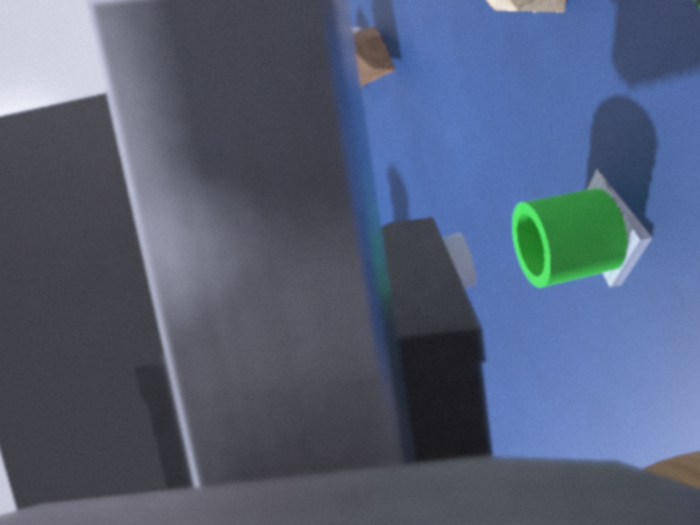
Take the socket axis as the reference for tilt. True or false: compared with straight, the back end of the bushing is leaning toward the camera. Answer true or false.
false

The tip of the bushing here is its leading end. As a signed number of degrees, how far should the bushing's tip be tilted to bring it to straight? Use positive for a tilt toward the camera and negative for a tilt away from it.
-6°

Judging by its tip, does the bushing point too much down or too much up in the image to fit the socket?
up

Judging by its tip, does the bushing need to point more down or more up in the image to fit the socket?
down
